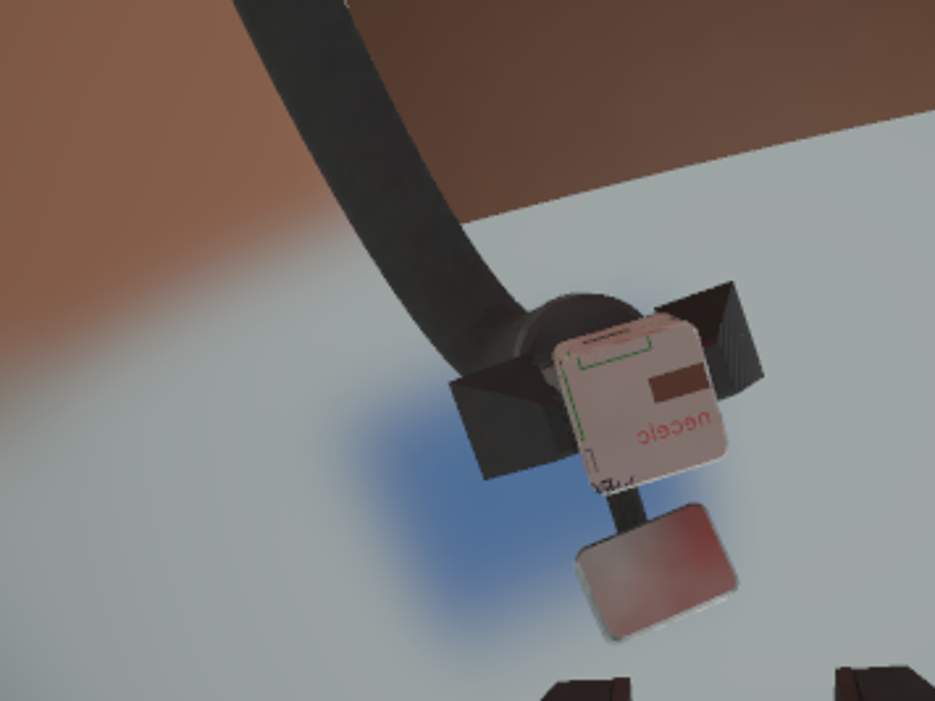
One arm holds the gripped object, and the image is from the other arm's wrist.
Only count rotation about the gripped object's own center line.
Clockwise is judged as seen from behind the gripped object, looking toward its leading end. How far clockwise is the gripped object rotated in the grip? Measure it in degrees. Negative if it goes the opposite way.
-3

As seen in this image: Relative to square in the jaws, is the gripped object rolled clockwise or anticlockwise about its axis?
Clockwise
